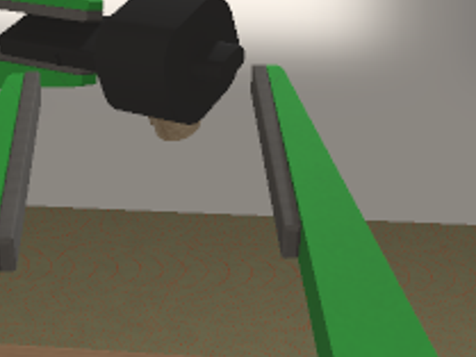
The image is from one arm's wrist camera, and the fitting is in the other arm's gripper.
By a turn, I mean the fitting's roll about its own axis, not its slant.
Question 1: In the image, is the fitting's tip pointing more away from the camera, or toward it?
Toward
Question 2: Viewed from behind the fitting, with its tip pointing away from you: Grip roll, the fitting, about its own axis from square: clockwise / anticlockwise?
Clockwise
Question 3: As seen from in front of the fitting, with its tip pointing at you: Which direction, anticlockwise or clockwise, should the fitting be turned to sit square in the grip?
Clockwise
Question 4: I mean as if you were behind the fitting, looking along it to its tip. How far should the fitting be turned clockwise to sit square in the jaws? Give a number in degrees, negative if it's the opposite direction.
-31
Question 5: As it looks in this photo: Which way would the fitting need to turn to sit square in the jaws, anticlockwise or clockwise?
Clockwise
